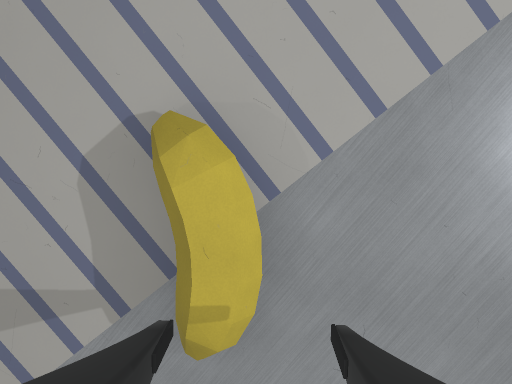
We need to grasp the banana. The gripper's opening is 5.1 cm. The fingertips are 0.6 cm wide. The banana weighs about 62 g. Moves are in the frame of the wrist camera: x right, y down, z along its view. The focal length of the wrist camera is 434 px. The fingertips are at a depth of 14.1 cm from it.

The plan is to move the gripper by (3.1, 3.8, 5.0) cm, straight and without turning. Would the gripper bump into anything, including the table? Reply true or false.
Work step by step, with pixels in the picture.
Path of the gripper's tip: (251, 329) to (324, 381)
Height above the table: 5.4 cm to 0.9 cm
Nothing is in the way.
Answer: false

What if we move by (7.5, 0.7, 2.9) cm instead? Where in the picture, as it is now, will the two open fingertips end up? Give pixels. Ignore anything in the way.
(378, 323) and (510, 326)

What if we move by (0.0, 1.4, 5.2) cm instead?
(195, 323) and (310, 326)

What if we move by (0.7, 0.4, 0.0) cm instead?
(195, 339) and (352, 343)
